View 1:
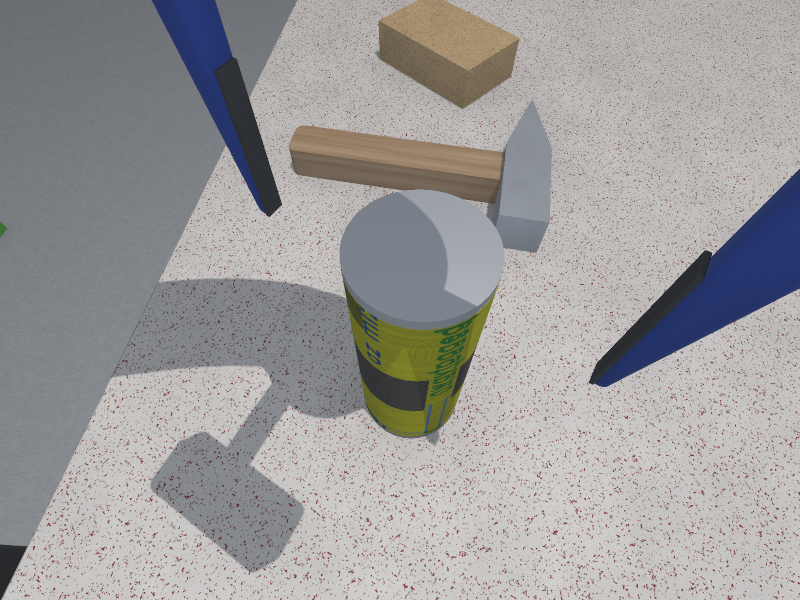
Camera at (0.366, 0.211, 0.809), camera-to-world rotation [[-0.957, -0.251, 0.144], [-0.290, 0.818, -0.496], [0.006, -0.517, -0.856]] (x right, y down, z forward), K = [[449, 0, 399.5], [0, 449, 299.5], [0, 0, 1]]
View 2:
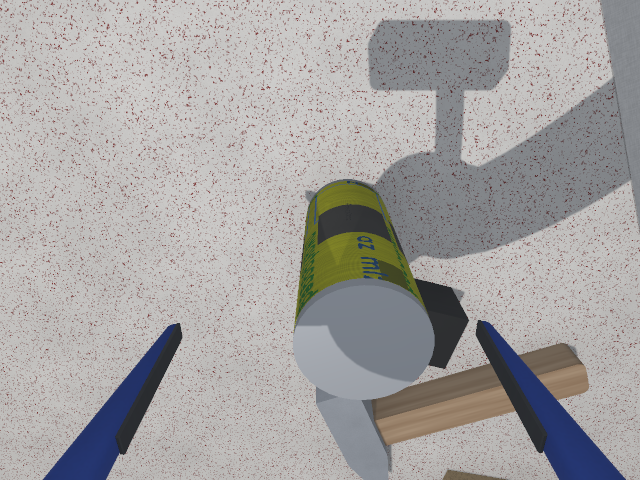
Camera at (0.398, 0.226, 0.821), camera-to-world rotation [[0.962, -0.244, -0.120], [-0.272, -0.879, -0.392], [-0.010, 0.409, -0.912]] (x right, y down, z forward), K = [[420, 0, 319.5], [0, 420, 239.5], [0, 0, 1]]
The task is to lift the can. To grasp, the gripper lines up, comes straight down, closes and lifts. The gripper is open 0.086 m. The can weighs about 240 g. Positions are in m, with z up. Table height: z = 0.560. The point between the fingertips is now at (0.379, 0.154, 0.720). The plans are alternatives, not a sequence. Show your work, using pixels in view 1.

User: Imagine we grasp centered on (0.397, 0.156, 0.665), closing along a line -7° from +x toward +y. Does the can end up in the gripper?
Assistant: Open fingertips: (251, 317) and (476, 410)
Their height above the table: 0.105 m
Way in: clear.
Between the pads: nothing. They close 0.004 m to the side of it.
Answer: No

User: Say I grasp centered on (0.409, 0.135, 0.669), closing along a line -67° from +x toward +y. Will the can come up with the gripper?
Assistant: Open fingertips: (341, 209) and (354, 413)
Their height above the table: 0.109 m
Way in: clear.
The fingers overlap it by 0.025 m from their tips.
They only catch its edge, so the first finger pushes it aside.
Answer: No.

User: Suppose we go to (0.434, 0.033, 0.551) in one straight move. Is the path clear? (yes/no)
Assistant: Path of the gripper's tip: (417, 283) to (379, 258)
Height above the table: 0.160 m to -0.009 m
After 0.079 m, a finger hits the can at (503, 265).
Answer: no
